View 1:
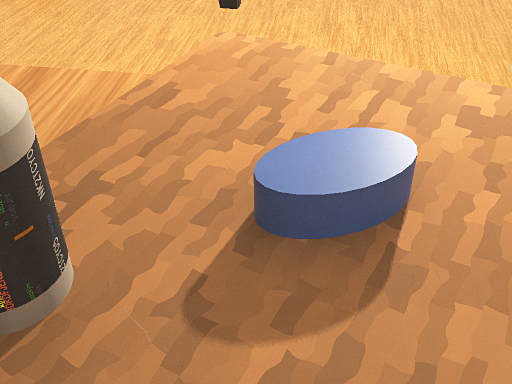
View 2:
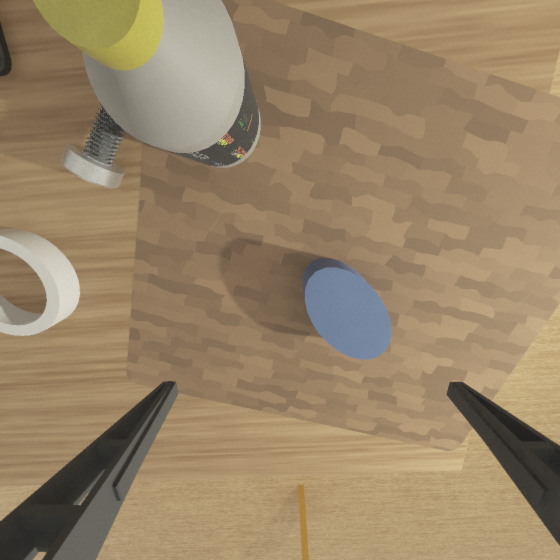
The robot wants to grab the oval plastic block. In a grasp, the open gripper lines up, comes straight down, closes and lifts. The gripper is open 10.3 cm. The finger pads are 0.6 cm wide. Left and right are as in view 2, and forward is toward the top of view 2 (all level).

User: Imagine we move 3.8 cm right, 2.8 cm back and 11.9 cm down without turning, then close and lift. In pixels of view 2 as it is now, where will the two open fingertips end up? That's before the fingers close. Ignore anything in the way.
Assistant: (280, 313) and (399, 313)

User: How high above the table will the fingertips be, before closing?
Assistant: 3.5 cm

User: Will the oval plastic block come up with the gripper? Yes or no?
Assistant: No

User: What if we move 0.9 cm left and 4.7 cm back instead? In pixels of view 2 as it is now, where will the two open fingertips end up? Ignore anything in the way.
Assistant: (171, 470) and (403, 472)

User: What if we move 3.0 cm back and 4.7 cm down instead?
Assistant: (215, 370) and (387, 370)
